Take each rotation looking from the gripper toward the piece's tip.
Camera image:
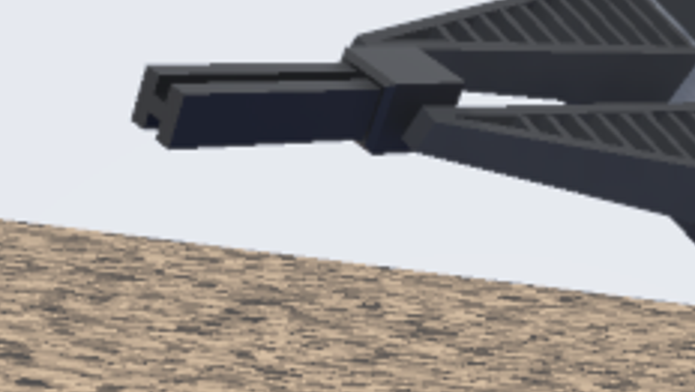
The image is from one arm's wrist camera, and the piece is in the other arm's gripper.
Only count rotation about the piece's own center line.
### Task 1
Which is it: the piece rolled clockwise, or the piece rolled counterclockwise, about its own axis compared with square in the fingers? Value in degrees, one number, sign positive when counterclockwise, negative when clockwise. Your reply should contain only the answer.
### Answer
-12
